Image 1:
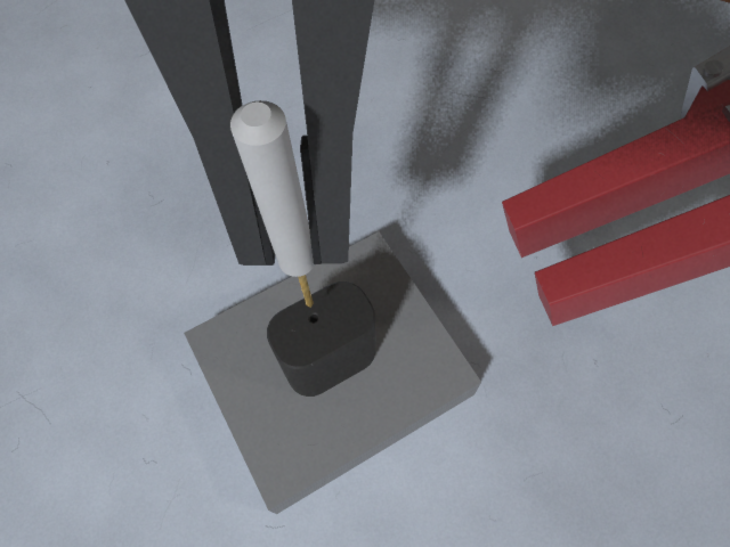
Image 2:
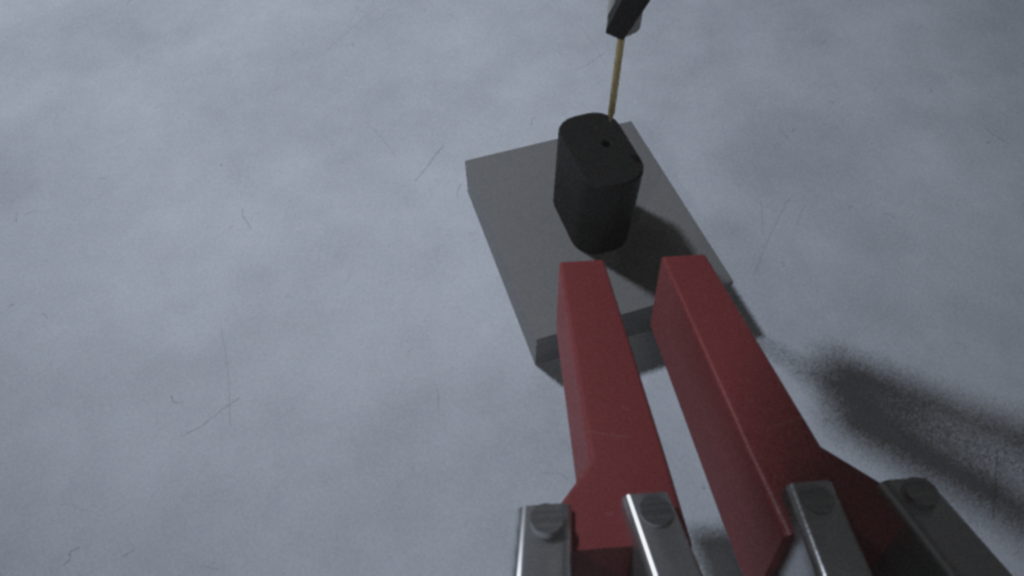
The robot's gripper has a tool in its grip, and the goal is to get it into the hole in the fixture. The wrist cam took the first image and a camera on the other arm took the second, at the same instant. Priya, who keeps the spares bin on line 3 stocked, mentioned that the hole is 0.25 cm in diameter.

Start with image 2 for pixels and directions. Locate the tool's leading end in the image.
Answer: (610, 121)
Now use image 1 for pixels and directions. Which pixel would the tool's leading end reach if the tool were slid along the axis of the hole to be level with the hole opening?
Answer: (313, 317)
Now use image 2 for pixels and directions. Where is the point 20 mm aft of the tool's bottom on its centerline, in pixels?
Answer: (618, 61)
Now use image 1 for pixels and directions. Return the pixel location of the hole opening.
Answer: (313, 317)
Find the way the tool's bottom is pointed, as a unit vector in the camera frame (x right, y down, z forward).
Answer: [0.02, 0.41, 0.91]
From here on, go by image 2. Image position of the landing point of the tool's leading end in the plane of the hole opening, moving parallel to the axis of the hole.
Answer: (606, 143)
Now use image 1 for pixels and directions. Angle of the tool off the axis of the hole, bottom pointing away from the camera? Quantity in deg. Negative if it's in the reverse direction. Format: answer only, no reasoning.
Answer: 1
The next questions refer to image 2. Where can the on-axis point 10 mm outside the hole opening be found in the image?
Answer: (610, 117)
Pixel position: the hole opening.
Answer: (606, 143)
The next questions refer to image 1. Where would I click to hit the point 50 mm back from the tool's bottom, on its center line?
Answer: (285, 218)
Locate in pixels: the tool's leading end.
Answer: (310, 306)
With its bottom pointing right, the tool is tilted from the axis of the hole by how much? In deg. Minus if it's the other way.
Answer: 0
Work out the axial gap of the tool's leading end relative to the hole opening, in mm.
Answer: 8.4 mm
